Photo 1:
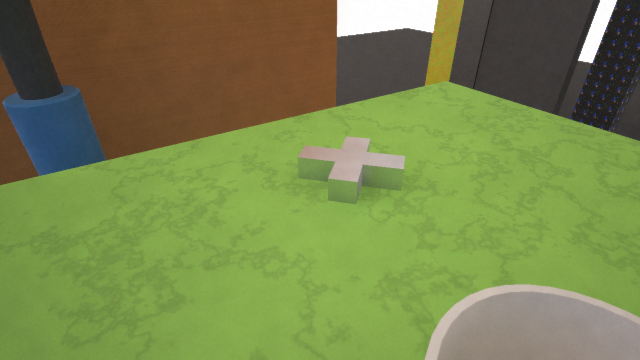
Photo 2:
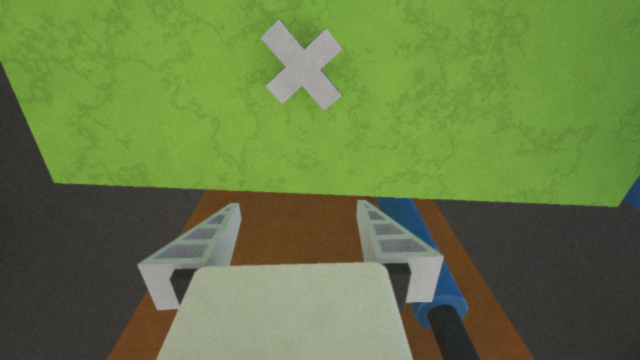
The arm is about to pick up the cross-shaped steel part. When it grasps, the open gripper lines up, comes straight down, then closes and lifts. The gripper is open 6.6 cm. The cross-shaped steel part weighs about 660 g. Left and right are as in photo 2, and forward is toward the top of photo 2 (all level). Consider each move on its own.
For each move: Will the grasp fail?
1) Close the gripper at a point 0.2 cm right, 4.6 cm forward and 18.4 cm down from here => No
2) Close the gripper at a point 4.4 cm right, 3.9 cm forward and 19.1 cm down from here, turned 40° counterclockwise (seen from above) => Yes
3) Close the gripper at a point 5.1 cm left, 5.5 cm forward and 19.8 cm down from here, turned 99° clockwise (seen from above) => Yes
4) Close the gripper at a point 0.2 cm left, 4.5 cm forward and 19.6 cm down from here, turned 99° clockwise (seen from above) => No
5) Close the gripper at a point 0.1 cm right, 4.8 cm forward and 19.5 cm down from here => No
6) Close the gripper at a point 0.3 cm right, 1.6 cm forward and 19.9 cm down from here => Yes
